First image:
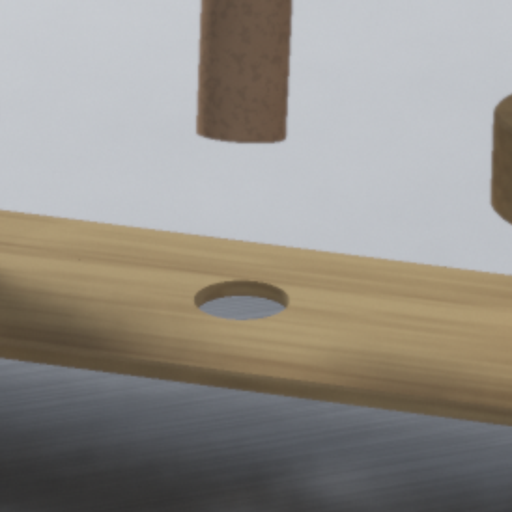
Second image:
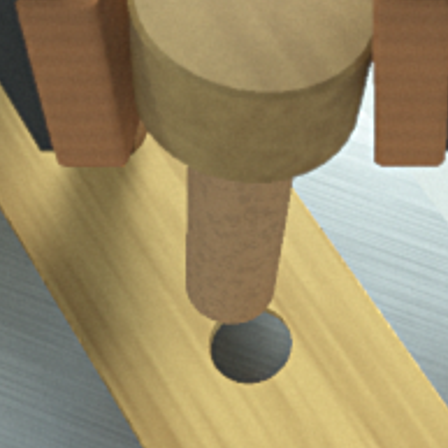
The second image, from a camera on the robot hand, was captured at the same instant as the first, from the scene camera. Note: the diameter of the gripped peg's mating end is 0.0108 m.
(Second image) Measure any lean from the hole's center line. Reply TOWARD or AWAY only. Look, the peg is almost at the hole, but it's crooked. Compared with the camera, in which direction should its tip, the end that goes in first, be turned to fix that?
AWAY

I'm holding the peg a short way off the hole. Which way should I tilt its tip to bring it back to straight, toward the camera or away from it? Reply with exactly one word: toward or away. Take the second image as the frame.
away

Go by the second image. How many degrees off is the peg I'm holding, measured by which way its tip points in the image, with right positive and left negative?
-12°
